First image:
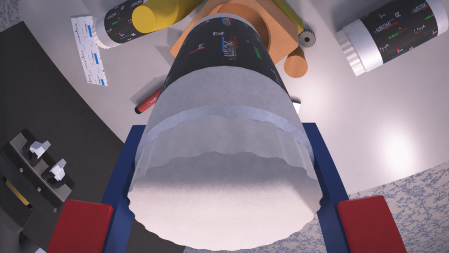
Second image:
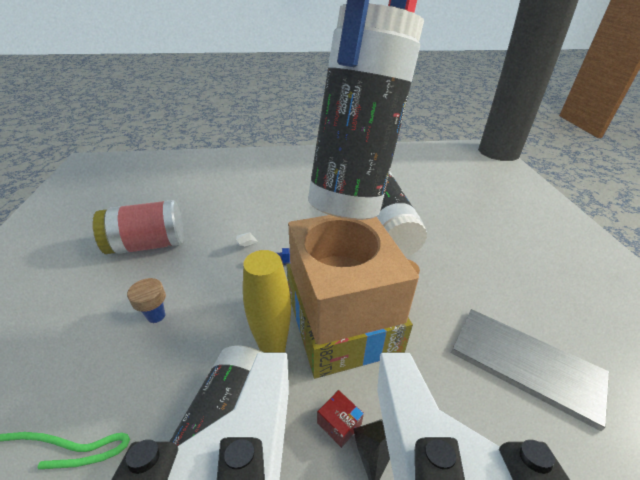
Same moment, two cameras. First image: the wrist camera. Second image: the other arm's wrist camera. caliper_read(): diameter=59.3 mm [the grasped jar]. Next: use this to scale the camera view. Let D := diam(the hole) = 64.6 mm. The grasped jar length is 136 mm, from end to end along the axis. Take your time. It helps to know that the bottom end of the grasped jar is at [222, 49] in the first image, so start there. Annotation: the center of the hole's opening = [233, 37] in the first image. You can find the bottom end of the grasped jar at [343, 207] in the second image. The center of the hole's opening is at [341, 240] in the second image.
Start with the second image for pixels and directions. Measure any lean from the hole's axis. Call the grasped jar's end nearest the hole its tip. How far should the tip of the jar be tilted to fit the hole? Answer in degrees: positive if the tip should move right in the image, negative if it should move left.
+7.1°

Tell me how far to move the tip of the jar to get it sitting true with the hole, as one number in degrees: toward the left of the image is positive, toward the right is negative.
-7.1°

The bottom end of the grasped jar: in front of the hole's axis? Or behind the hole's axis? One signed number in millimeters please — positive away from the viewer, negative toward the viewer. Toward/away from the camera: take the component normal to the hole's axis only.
1

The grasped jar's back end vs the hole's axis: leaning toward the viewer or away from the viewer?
Away

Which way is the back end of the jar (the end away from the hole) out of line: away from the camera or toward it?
Away from the camera
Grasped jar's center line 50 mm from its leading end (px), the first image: [223, 78]
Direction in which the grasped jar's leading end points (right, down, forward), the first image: [-0.01, -0.63, 0.78]
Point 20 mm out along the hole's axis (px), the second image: [342, 221]
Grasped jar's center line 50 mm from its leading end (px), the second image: [355, 145]
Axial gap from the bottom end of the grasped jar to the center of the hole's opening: 34 mm
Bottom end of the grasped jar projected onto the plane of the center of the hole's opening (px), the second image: [341, 239]
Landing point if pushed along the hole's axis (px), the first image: [234, 37]
